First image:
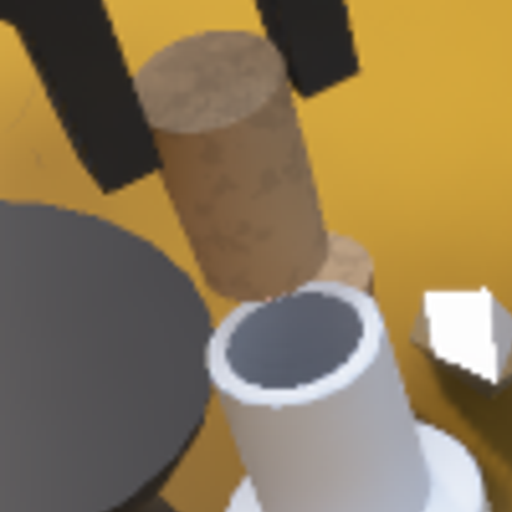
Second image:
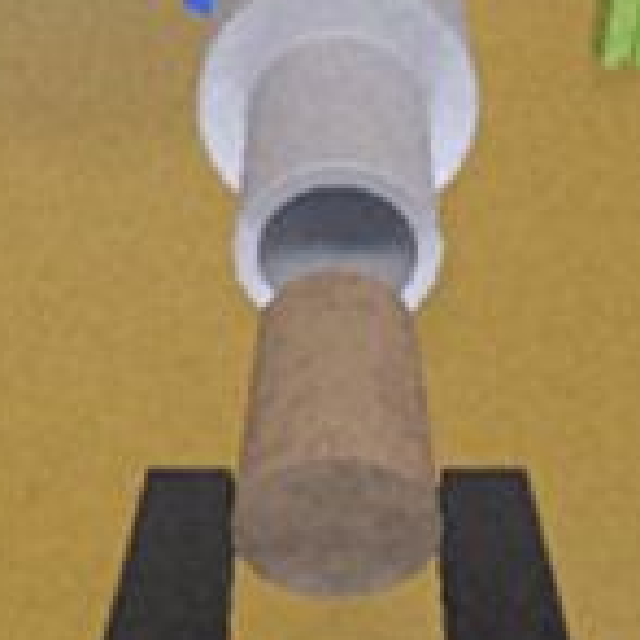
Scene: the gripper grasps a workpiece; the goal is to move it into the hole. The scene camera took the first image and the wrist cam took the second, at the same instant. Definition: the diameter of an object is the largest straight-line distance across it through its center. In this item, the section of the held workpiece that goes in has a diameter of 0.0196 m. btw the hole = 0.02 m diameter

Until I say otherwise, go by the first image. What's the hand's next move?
It's lined up and straight, so guide it straight in.
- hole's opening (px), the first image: (294, 340)
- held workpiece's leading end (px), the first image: (265, 257)
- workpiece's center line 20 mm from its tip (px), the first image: (227, 142)
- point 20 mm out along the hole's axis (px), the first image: (257, 230)
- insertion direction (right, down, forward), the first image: [0.15, 0.59, 0.79]
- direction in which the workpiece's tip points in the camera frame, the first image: [0.15, 0.59, 0.80]
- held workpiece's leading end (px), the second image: (336, 333)
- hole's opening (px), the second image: (337, 256)
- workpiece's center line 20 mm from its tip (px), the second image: (336, 458)
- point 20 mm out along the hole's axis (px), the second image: (337, 362)
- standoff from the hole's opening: 15.2 mm
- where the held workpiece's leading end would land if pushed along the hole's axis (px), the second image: (336, 255)
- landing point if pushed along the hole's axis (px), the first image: (293, 340)
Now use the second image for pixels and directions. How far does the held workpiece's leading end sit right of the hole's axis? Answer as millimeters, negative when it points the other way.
-0.1
